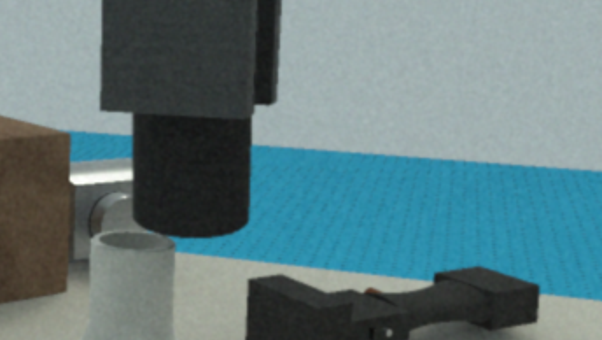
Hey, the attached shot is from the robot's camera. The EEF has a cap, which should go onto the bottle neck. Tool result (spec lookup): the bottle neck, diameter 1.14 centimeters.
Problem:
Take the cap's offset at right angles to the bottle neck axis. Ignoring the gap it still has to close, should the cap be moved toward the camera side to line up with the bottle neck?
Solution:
Yes
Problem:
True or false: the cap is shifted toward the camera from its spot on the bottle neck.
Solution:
False
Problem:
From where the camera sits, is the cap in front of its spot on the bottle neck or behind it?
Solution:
behind
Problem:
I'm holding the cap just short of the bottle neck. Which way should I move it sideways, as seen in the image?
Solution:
Left.
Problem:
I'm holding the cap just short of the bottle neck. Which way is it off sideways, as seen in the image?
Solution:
Right.
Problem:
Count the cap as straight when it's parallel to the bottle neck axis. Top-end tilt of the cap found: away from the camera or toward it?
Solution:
The top end is tilted 7° toward the camera.
